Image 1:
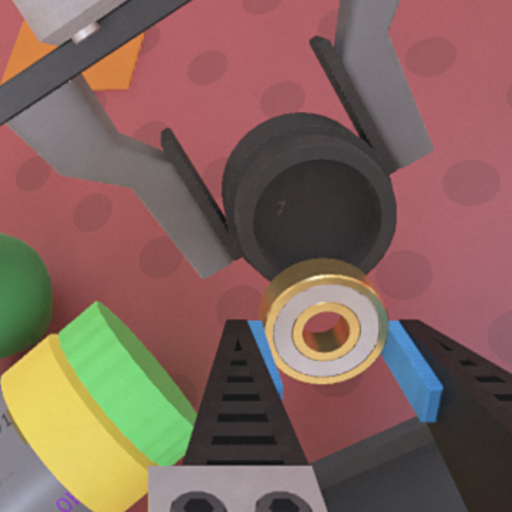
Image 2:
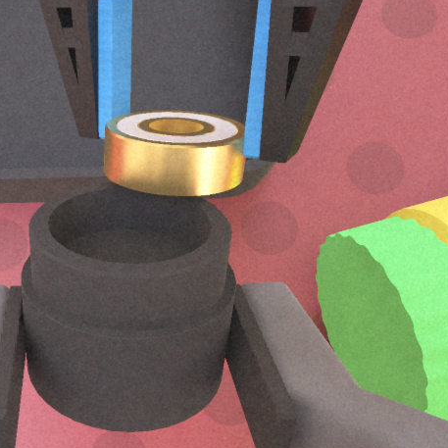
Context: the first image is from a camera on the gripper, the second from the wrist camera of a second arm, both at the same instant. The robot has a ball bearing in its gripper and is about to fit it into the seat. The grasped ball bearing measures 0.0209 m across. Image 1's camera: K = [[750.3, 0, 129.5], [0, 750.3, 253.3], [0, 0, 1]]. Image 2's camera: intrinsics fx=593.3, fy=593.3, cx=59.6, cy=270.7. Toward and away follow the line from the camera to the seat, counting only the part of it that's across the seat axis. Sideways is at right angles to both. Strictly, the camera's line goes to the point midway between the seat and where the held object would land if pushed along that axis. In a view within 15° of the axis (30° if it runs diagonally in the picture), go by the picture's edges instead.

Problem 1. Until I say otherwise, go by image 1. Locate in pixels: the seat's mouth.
(317, 221)

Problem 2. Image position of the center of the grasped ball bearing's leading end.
(318, 312)

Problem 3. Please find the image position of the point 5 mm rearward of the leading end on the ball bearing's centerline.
(323, 326)

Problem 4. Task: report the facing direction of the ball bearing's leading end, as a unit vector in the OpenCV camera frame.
[0.04, -0.40, 0.92]

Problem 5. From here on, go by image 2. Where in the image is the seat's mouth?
(128, 221)

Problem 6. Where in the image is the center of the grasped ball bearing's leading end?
(172, 171)

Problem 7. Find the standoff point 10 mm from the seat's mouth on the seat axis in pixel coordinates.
(131, 149)

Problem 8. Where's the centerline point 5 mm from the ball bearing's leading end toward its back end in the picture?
(174, 139)

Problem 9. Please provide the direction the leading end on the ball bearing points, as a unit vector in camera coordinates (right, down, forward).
[0.00, 0.88, 0.47]

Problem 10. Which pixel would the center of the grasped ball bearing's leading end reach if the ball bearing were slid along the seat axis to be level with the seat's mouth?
(171, 177)

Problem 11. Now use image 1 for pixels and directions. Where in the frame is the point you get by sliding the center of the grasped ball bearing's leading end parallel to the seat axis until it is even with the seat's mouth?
(317, 310)

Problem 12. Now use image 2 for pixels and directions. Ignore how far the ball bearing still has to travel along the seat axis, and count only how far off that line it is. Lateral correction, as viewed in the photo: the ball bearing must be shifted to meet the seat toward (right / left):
Left

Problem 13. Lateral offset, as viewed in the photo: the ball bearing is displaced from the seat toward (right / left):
Right

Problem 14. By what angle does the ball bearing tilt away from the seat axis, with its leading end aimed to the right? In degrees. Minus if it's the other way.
-1

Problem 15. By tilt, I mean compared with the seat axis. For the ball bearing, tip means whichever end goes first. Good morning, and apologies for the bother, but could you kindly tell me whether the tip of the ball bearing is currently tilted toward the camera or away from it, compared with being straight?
Toward

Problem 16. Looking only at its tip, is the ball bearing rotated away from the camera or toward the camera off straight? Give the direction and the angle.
Toward the camera, 4°

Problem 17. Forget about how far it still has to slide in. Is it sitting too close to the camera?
No

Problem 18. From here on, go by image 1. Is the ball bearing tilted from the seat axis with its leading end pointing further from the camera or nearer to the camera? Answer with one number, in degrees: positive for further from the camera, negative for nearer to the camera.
-4

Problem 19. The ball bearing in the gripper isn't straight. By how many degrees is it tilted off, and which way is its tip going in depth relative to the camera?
4°, tip toward the camera
